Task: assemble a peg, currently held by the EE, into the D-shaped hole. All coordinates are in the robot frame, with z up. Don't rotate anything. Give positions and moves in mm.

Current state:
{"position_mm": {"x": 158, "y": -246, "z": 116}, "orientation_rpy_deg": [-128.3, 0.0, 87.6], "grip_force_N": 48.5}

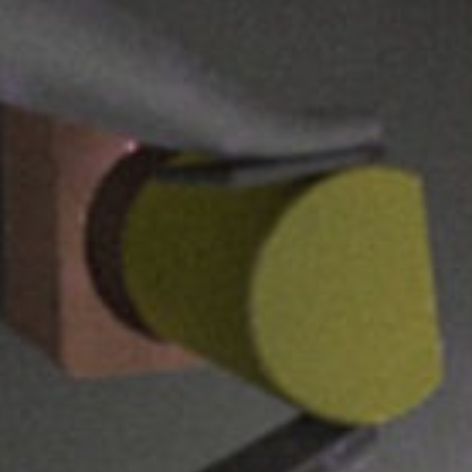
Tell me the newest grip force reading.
48.5 N

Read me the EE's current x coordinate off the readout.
158
